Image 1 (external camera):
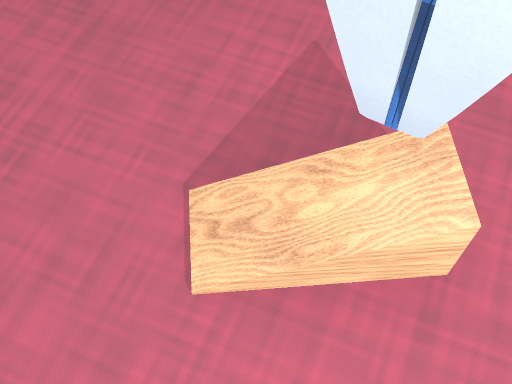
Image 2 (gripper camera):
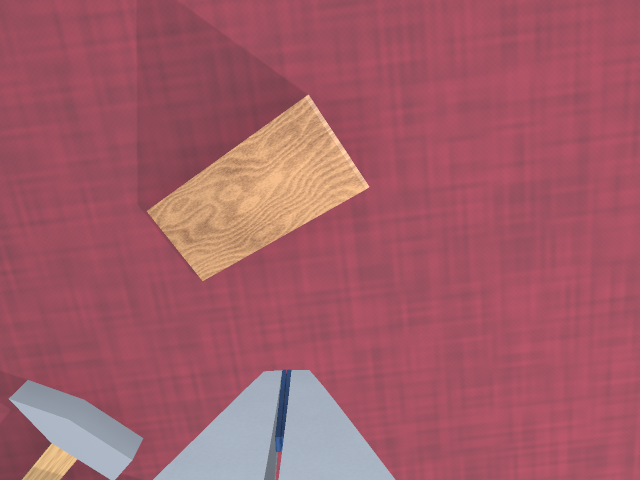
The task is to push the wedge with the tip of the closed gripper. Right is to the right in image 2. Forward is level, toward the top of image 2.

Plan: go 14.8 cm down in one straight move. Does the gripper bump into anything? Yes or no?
Yes
